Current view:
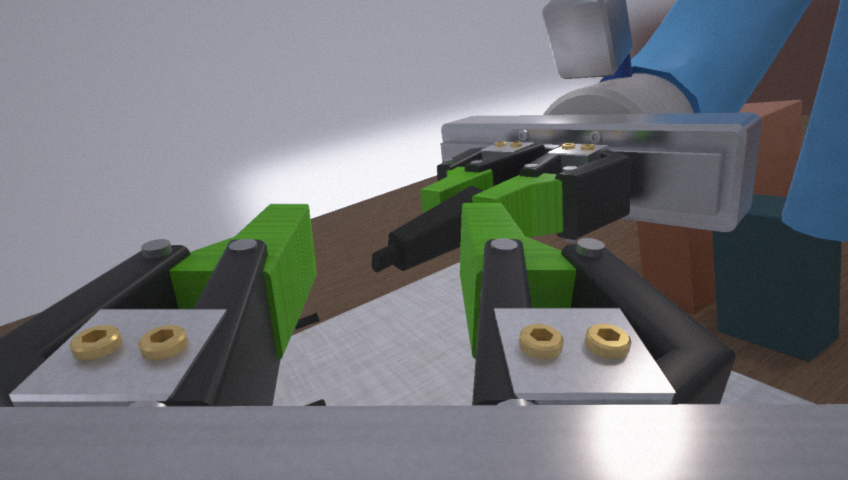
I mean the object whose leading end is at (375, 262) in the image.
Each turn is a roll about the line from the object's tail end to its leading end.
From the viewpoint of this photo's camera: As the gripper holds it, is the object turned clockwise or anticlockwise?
Clockwise
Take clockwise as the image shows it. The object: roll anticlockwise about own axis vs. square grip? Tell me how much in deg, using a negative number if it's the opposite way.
-17
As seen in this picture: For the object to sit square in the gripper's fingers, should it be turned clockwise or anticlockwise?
Anticlockwise
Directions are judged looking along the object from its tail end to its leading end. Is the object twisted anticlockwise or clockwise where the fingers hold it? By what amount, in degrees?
17° anticlockwise
